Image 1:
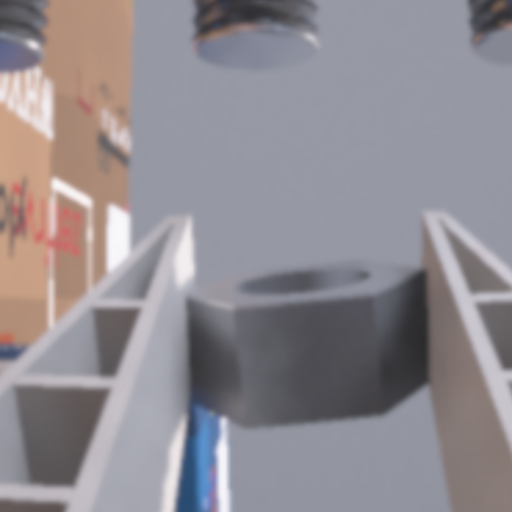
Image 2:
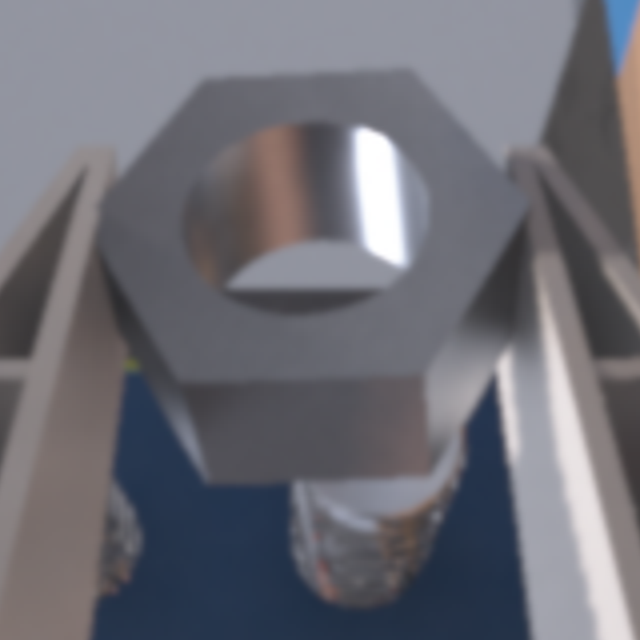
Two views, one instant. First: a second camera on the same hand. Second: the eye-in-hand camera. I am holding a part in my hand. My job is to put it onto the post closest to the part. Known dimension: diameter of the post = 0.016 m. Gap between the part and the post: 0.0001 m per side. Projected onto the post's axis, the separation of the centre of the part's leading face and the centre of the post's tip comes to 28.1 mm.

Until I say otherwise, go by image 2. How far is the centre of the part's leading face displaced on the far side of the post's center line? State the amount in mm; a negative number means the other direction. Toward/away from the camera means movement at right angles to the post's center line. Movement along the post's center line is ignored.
+0.3
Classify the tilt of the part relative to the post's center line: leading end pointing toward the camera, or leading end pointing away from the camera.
toward
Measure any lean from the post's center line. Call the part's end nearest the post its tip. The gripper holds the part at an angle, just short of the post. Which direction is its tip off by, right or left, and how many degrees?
Right, 6 degrees
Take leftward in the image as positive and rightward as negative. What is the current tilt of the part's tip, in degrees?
-6°
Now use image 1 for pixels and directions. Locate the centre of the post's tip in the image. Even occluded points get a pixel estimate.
[255, 52]
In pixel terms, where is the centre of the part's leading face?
[301, 281]
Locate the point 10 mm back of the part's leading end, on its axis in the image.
[310, 363]
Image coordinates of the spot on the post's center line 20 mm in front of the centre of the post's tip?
[256, 213]
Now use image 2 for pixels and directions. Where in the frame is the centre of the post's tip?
[378, 436]
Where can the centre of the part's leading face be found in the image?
[320, 329]
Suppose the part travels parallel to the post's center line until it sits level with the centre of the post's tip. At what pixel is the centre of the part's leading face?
[318, 429]
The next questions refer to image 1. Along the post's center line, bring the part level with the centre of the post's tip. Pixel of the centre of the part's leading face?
[298, 53]
